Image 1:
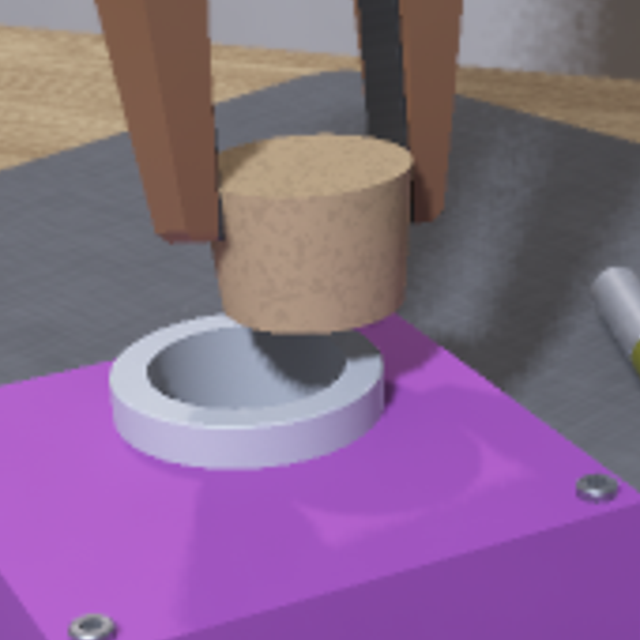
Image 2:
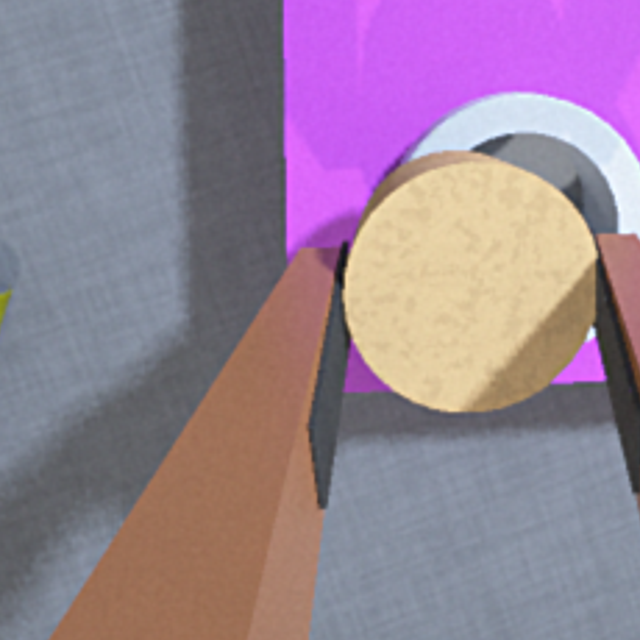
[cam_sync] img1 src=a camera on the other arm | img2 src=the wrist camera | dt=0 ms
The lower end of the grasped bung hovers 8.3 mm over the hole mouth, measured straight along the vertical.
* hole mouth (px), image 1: [246, 365]
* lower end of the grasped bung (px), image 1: [314, 300]
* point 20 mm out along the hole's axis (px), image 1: [238, 248]
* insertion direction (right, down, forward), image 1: [0.03, 0.87, 0.49]
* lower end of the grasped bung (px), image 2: [452, 245]
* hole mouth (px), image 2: [523, 230]
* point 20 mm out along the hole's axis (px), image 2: [551, 257]
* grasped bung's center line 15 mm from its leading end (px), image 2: [466, 273]
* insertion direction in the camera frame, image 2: [-0.15, -0.10, 0.98]
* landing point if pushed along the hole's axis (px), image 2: [446, 234]
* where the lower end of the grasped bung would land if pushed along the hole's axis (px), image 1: [316, 347]
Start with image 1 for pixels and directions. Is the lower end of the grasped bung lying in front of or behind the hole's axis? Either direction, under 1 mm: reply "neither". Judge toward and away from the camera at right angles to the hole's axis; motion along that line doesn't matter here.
behind
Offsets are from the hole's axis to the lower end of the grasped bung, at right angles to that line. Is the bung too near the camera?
No
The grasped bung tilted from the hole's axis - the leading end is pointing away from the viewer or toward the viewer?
toward
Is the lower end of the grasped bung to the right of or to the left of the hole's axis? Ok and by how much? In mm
11 mm right
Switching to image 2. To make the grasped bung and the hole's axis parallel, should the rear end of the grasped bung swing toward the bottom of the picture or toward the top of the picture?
up
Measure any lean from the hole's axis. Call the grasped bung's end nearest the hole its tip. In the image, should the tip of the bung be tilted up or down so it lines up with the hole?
down
